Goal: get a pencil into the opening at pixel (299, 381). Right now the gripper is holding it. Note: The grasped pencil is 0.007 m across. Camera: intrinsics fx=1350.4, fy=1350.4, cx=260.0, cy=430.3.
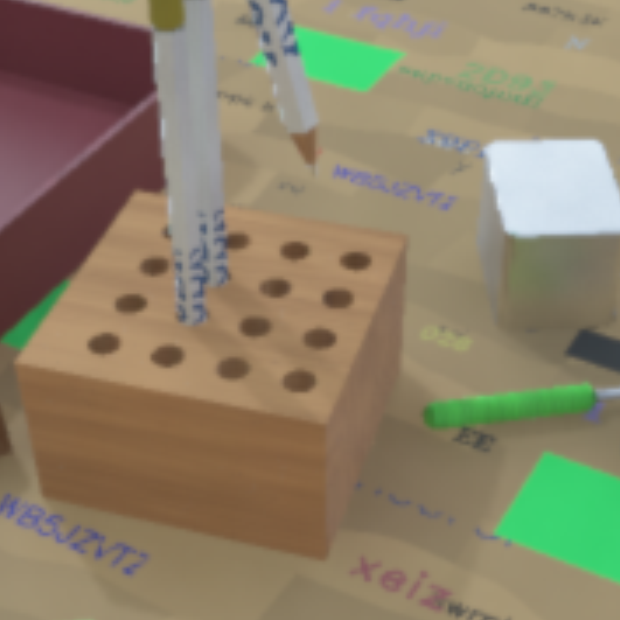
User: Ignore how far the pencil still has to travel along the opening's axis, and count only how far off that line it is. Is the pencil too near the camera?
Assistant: No
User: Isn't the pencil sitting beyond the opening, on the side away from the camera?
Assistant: Yes
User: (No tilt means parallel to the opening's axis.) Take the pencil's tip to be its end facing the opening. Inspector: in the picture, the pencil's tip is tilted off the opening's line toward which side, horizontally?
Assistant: Right
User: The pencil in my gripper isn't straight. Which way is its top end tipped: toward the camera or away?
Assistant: Toward the camera.
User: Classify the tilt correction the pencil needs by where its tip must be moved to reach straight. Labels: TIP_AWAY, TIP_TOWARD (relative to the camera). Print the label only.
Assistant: TIP_TOWARD
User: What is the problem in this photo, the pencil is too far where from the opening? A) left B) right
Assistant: B
